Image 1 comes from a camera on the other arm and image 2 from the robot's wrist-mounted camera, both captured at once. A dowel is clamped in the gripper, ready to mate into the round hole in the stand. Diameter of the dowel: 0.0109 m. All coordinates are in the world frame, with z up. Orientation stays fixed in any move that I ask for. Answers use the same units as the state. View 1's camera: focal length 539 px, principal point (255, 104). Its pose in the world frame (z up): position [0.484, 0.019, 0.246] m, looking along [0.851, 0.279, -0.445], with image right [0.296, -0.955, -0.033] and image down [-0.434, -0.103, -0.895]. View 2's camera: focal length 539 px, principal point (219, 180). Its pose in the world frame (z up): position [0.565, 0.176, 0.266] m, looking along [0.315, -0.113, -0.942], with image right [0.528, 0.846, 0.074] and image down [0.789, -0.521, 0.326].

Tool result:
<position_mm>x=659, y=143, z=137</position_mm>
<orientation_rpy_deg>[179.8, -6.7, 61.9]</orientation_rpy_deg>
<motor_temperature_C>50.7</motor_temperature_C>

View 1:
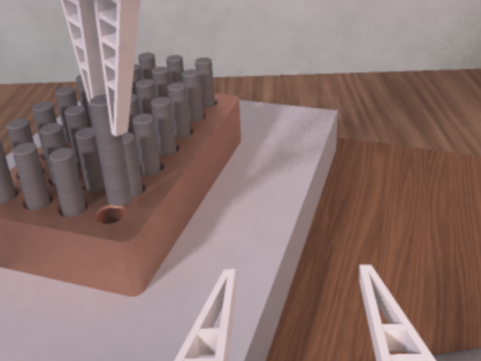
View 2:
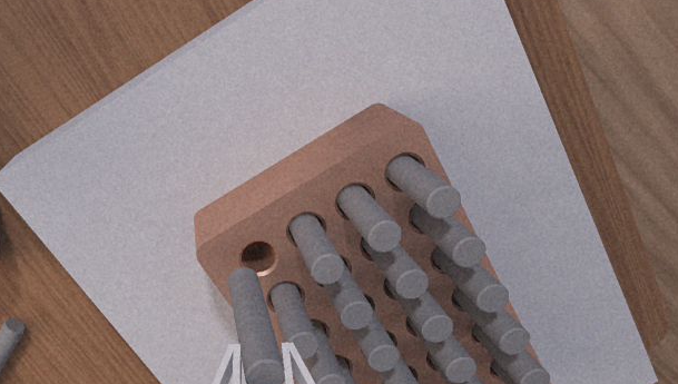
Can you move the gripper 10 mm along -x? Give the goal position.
x=649, y=143, z=137

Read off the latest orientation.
[179.8, -6.7, 61.9]
